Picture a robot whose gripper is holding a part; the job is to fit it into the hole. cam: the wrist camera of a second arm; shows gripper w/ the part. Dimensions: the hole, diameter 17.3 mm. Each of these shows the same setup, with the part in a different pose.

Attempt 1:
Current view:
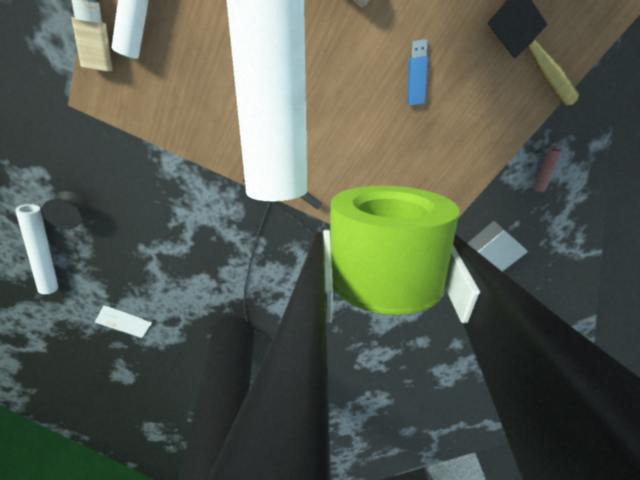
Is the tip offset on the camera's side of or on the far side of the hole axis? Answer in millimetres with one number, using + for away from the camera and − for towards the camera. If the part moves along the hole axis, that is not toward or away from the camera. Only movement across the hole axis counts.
8.1

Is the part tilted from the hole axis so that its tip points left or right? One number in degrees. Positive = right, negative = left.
0
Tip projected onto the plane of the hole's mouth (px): (277, 192)
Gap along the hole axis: 0.4 mm

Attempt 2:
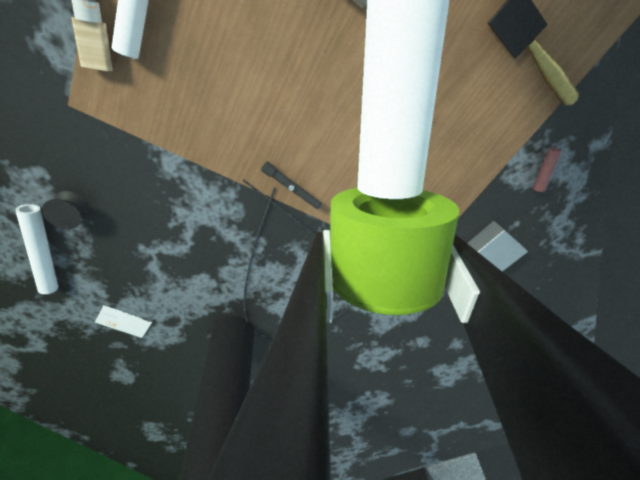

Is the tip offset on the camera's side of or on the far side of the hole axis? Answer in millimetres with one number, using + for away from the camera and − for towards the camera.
5.6

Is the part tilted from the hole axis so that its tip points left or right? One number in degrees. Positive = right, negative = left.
0
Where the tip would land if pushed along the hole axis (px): (388, 196)
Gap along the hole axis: 2.2 mm

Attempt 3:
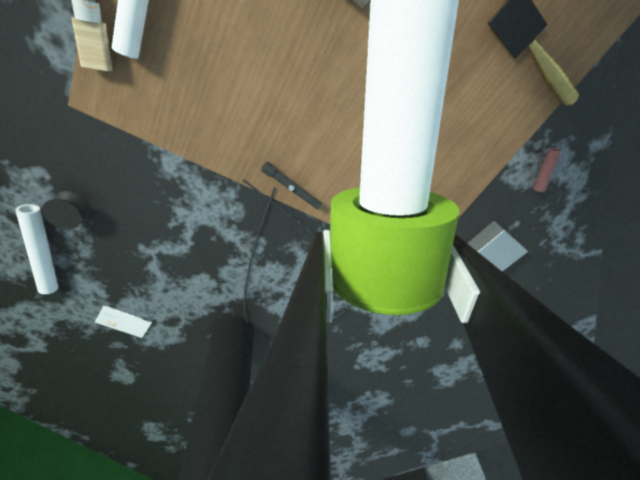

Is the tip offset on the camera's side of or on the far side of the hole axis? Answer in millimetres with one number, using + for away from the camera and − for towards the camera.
0.0

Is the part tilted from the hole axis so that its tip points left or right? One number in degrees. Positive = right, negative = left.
0
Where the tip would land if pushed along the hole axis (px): (392, 203)
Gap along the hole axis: 0.1 mm

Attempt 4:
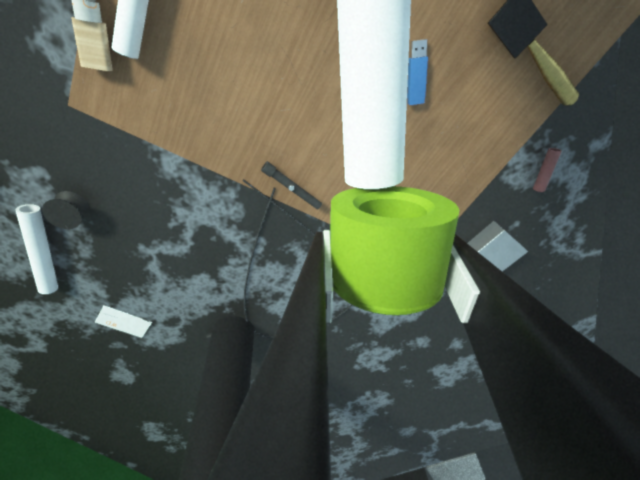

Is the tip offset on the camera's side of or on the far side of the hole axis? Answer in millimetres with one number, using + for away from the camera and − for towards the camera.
14.8

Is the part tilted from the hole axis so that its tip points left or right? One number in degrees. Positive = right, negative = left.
4
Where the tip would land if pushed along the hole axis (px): (373, 186)
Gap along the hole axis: 2.2 mm

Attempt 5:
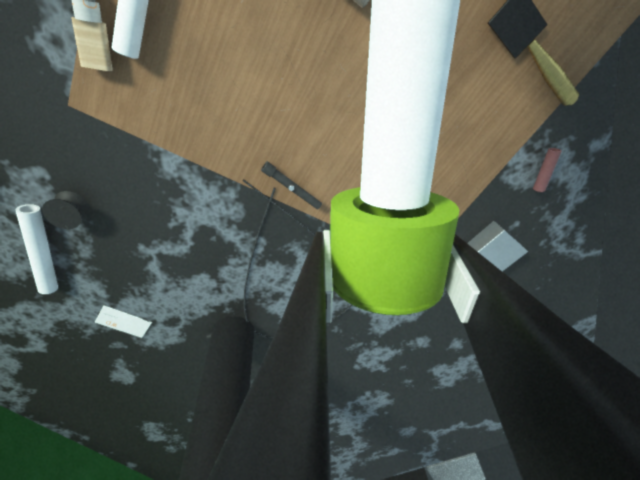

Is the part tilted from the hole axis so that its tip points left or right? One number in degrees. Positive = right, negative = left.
0
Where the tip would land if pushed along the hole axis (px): (393, 203)
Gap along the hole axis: 1.5 mm
